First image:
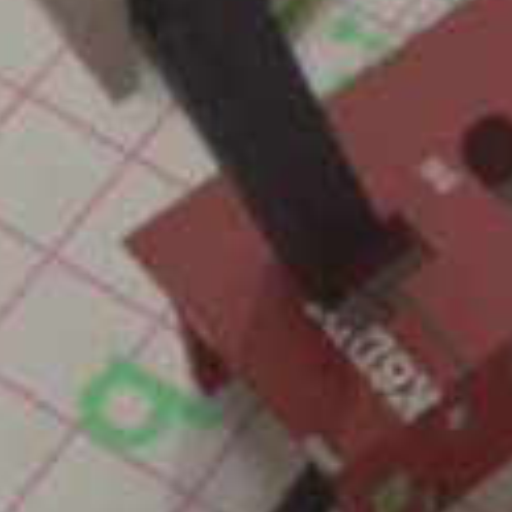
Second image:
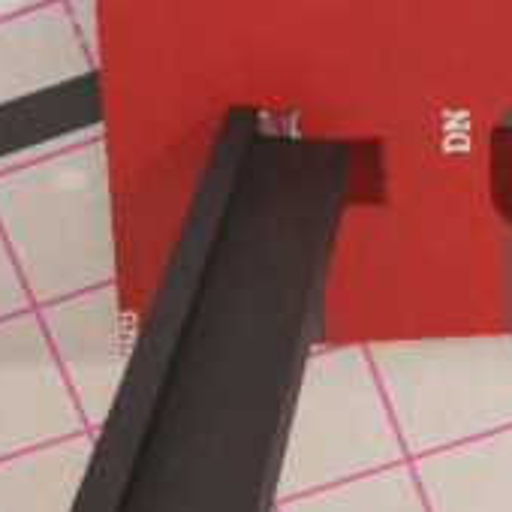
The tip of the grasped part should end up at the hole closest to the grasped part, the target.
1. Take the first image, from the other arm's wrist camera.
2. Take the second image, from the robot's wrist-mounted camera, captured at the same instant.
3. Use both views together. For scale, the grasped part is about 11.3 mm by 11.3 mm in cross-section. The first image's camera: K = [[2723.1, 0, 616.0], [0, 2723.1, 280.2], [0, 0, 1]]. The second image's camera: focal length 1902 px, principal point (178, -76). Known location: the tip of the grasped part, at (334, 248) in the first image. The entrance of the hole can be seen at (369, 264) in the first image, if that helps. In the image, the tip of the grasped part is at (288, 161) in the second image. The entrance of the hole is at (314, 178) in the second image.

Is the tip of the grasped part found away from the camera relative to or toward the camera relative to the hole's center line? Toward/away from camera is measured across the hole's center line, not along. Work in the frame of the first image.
Away
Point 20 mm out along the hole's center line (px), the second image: (330, 271)
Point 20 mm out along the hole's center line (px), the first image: (360, 180)
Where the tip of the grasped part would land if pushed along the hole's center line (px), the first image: (335, 259)
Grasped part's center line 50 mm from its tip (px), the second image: (190, 483)
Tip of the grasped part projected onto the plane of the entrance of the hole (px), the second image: (287, 151)
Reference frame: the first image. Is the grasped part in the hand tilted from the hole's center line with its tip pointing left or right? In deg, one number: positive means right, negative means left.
7.6
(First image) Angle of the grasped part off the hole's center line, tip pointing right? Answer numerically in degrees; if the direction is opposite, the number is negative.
7.6
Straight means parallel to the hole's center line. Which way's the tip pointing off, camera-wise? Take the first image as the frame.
Away from the camera.
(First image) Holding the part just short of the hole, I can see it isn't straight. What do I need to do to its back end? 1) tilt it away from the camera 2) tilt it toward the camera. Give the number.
1
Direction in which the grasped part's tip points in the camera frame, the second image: [0.19, -0.34, 0.92]
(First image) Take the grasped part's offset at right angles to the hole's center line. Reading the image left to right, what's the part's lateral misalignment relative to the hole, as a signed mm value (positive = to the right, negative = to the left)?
-3.8 mm
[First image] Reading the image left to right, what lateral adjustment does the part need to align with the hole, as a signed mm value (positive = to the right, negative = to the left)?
+3.8 mm
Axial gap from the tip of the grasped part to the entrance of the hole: 2.5 mm
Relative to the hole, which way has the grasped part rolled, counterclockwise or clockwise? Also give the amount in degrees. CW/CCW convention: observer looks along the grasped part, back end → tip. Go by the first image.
Clockwise, 2.8°
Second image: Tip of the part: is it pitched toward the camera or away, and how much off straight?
Toward, 2.5°
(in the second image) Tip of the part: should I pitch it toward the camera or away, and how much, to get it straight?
Away, 2.5°
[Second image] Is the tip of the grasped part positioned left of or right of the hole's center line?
Left
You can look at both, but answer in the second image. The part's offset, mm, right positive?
-2.2 mm
